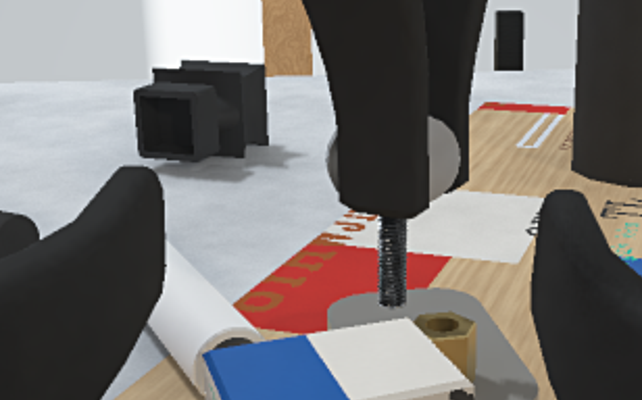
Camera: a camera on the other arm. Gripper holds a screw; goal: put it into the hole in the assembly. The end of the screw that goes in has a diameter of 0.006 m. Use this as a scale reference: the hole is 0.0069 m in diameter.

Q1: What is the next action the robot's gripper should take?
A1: Move the screw 10.2 mm to the right and 4.6 mm nearer to the camera. Then guide it straight in.
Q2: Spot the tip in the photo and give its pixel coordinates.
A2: x=392, y=303
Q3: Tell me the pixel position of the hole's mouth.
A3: x=442, y=324
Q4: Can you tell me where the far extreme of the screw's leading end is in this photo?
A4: x=392, y=298
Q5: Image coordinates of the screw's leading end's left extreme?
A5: x=377, y=303
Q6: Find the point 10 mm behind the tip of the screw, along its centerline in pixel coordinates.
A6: x=392, y=257
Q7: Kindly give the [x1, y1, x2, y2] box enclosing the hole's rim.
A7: [425, 317, 459, 331]
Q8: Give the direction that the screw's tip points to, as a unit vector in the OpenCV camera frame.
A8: [-0.02, 0.96, 0.29]
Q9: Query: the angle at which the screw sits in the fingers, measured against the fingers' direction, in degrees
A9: 1.7
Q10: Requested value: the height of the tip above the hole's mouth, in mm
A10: 2.6
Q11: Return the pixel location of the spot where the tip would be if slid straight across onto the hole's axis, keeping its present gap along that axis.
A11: x=442, y=312
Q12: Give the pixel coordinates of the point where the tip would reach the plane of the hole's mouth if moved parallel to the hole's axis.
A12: x=392, y=315
